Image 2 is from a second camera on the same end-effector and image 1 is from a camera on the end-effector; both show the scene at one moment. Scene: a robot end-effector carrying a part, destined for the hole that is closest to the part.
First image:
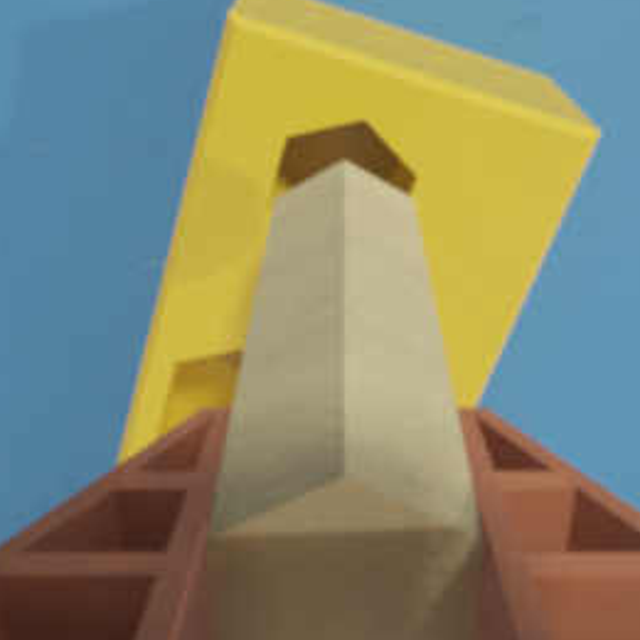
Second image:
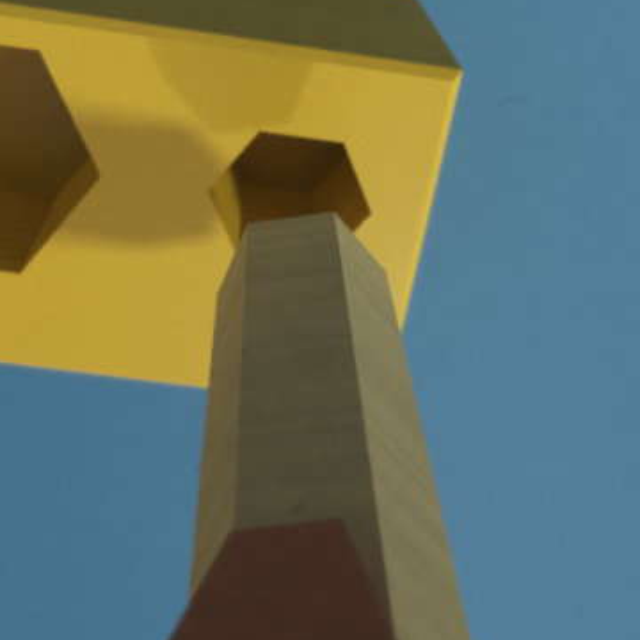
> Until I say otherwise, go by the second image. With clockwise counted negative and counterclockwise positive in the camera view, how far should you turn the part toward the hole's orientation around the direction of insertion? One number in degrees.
-17.6°
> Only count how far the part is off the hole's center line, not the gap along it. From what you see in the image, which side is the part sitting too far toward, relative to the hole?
The right
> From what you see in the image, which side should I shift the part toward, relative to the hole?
The left
